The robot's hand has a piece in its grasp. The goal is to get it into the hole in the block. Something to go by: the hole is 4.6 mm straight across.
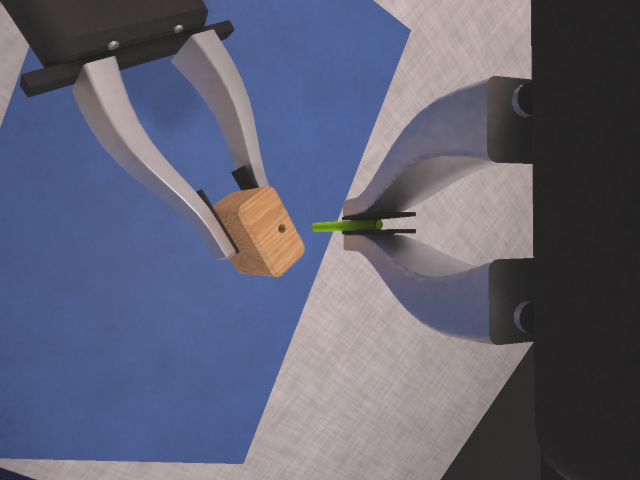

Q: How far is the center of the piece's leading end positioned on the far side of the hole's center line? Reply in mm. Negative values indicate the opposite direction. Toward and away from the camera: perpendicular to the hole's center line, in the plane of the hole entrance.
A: 4.4

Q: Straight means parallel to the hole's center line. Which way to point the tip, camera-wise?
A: Toward the camera.

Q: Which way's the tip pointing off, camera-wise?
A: Away from the camera.

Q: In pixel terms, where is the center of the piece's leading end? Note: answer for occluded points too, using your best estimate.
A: (315, 227)

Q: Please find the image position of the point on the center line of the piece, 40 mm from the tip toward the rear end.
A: (368, 224)

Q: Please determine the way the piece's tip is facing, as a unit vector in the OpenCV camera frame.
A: [-0.54, 0.00, 0.84]

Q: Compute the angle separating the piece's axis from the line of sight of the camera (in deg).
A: 31.9°

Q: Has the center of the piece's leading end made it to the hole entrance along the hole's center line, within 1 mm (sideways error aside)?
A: No

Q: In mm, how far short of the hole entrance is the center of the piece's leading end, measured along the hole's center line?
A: 19.3 mm

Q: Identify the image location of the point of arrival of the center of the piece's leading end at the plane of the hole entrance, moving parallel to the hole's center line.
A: (289, 228)
